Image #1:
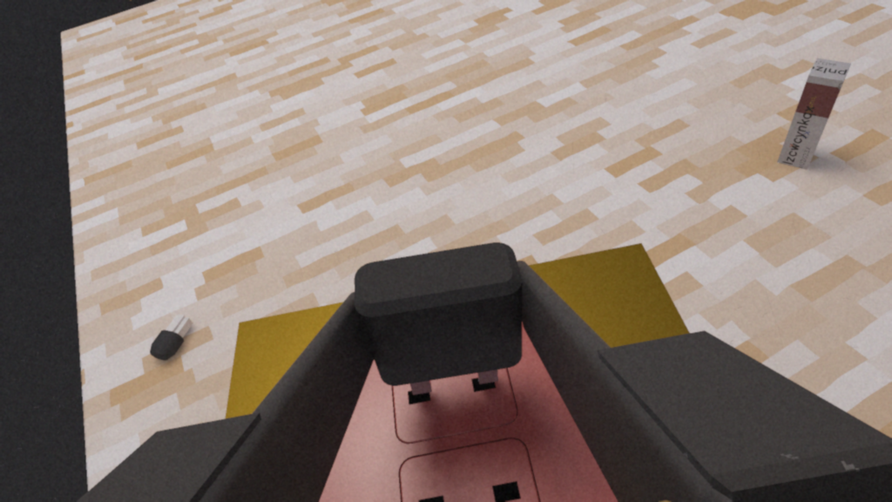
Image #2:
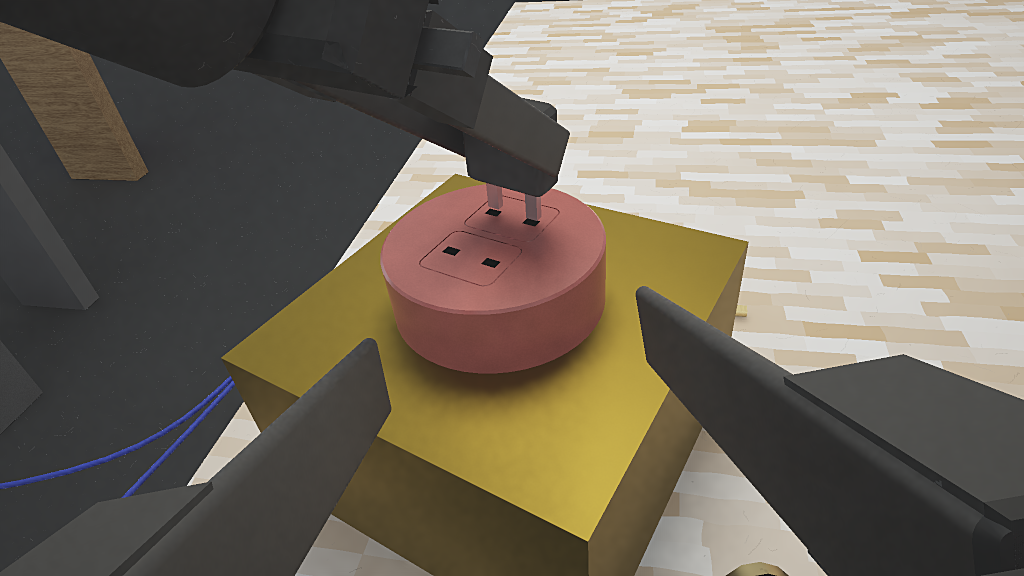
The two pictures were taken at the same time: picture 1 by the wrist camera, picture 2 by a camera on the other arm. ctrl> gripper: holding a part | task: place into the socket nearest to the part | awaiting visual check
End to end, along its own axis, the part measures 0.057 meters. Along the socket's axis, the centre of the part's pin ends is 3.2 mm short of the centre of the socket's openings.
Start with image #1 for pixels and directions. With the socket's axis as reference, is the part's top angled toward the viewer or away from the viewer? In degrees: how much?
toward, 1 degree

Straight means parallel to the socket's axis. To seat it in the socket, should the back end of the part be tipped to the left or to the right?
left

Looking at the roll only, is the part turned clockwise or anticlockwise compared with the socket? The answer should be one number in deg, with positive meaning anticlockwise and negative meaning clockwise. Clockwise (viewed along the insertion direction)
-1
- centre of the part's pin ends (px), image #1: (455, 383)
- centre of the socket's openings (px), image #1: (451, 389)
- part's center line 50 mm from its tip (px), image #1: (438, 288)
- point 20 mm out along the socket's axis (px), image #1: (442, 357)
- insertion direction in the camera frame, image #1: [0.14, 0.67, 0.73]
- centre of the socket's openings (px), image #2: (511, 217)
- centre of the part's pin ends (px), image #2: (514, 212)
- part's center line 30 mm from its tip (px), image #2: (510, 157)
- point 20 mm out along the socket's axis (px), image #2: (508, 181)
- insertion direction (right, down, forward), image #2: [0.09, 0.78, 0.62]
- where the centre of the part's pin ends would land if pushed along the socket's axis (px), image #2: (515, 217)
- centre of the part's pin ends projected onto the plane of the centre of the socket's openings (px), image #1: (456, 388)

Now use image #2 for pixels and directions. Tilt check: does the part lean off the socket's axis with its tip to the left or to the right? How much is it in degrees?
left, 1 degree
